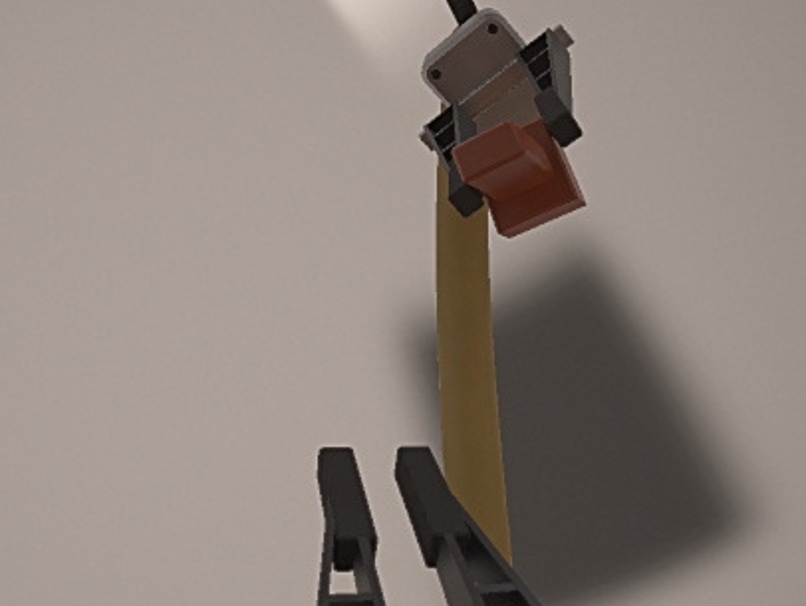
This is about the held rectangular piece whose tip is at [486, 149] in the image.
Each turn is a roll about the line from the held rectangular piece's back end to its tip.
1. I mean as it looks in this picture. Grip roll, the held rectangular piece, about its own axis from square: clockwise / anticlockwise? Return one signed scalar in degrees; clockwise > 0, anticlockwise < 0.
10

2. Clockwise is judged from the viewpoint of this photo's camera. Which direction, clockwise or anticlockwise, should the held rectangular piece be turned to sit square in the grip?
anticlockwise

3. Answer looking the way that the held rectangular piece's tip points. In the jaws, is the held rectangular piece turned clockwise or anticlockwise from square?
anticlockwise

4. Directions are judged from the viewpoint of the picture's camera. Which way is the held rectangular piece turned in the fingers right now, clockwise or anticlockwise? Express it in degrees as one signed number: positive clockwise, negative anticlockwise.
10
